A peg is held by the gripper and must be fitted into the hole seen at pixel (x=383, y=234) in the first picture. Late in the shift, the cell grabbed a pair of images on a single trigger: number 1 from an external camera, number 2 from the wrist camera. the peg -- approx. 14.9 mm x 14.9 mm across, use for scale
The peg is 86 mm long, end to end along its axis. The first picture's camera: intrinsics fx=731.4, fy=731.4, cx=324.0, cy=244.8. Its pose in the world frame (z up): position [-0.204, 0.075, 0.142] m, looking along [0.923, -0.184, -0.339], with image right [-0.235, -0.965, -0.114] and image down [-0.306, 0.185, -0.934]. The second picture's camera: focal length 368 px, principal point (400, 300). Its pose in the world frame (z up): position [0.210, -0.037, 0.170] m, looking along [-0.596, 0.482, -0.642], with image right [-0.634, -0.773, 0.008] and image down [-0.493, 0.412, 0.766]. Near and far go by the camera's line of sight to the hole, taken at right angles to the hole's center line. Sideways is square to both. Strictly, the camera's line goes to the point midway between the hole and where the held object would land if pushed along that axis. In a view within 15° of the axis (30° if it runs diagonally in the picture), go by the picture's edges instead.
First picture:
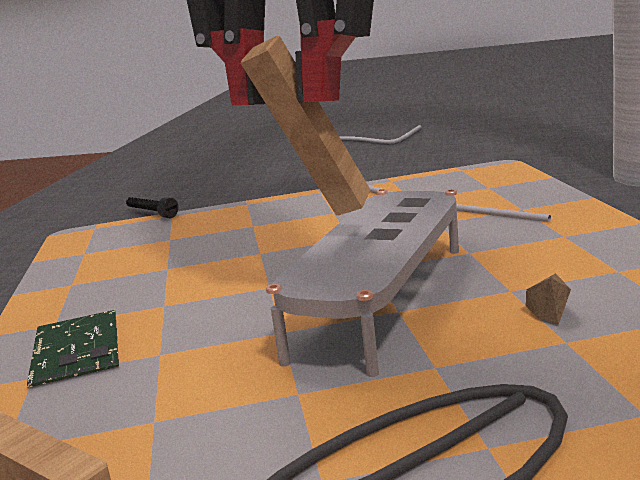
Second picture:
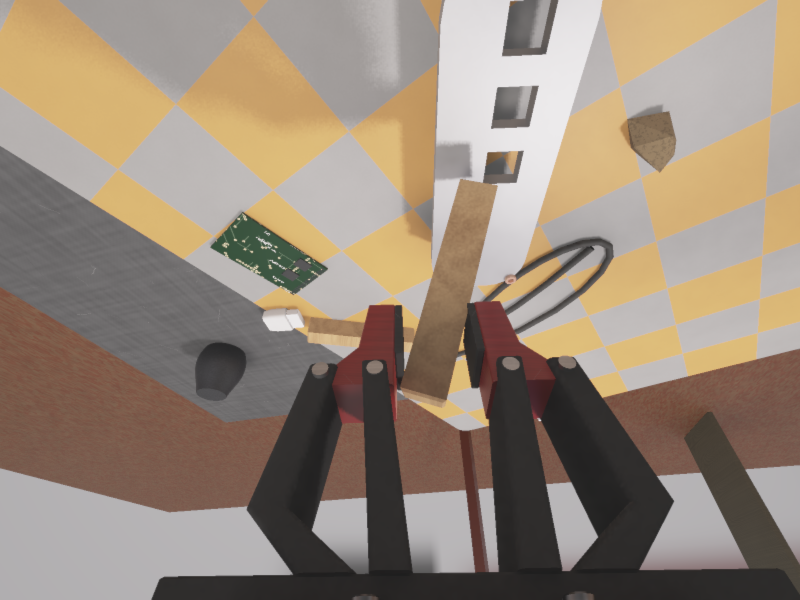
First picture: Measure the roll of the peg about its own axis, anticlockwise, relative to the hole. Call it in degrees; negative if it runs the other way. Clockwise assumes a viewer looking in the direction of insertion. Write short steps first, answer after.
Across its tip, its midline runs from (343, 207) to (365, 200)
Matched to the hole, that would run from (343, 207) to (365, 200)
So it's rolled about 0°
Final answer: 0
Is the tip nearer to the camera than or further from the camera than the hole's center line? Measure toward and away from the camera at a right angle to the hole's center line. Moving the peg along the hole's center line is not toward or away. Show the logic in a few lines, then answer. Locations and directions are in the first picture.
The first picture: tip at (354, 203), hole at (383, 234)
The second picture: tip at (477, 192), hole at (502, 168)
Let g be the gap along the axis, d the offset away from the first picture's camera, and s the offset to the right in the first picture
s ≈ -12.5 mm
In the first picture it looks 15.7 mm out along the axis: 0.94 g + 0.33 d + 0.01 s = 15.7
In the second picture it looks 5.0 mm out along the axis: 0.55 g - 0.83 d + 0.06 s = 5.0
Solving: g = 15.6 mm, d = 3.4 mm
Final answer: further
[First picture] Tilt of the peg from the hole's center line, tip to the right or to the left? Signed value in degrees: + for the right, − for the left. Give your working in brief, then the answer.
Tip at (354, 203)
50 mm back along its center line: (301, 117)
If it were straight, that would be at (343, 99)
The difference has a component of 42.8 px to the left
At about 2.21 px/mm, that's 42.8 / 2.21 = 19.4 mm
Its rear end leans asin(19.4 / 50) = 23° that way, so its tip points to the right
Final answer: 23
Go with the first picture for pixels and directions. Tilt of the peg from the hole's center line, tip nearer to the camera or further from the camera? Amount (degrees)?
further, 10°
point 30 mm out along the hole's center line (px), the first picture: (377, 173)
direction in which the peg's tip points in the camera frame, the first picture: [0.49, 0.76, 0.43]
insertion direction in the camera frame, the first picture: [0.11, 0.93, 0.34]
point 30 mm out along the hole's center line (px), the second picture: (517, 210)
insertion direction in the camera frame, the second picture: [-0.01, -0.77, 0.64]
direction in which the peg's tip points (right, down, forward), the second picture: [0.28, -0.89, 0.35]
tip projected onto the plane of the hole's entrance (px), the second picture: (472, 172)
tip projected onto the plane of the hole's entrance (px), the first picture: (357, 234)
